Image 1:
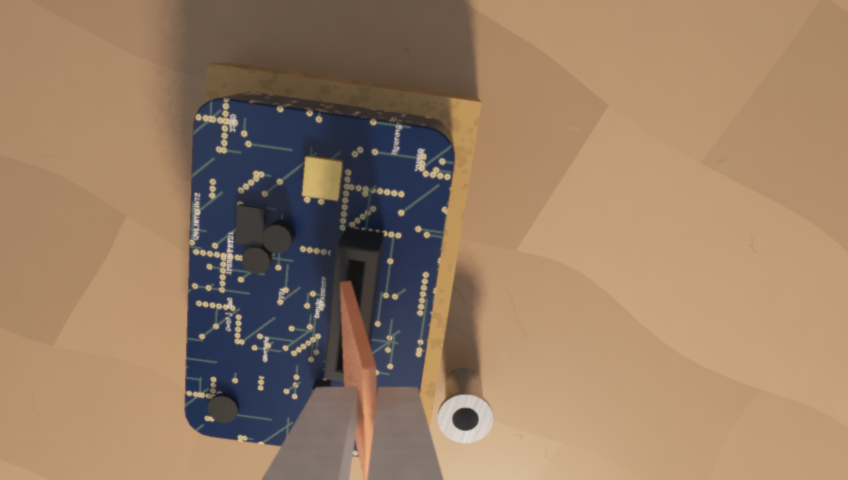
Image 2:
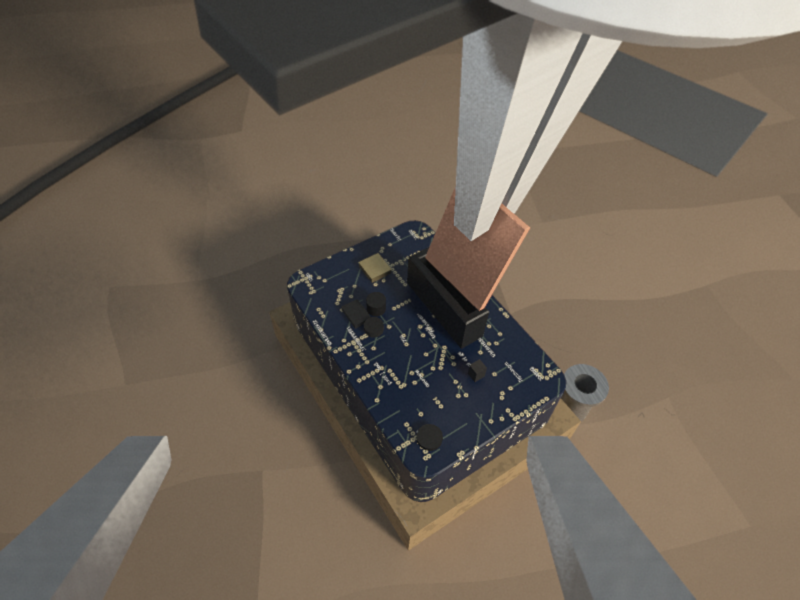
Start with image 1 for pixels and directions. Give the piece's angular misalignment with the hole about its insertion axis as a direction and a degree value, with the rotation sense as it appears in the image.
anticlockwise 8 deg
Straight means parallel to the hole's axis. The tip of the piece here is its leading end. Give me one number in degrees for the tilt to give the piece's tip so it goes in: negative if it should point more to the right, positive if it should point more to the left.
-16°
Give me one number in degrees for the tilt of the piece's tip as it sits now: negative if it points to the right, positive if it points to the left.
+16°
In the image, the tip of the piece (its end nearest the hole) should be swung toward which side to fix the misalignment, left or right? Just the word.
right
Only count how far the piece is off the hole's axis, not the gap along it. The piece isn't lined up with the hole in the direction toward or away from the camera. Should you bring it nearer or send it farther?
Nearer
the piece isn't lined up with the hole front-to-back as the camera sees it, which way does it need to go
forward, toward the camera
